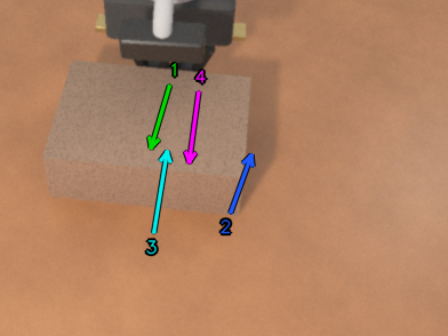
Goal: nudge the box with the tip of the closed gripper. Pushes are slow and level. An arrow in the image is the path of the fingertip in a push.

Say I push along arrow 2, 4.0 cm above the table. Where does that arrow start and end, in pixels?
From (230, 212) to (251, 155)

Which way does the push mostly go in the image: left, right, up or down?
up

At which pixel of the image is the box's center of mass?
(152, 135)

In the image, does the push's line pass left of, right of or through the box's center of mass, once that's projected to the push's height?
Right of it

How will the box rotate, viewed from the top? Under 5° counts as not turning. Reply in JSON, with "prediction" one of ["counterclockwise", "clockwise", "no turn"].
{"prediction": "counterclockwise"}
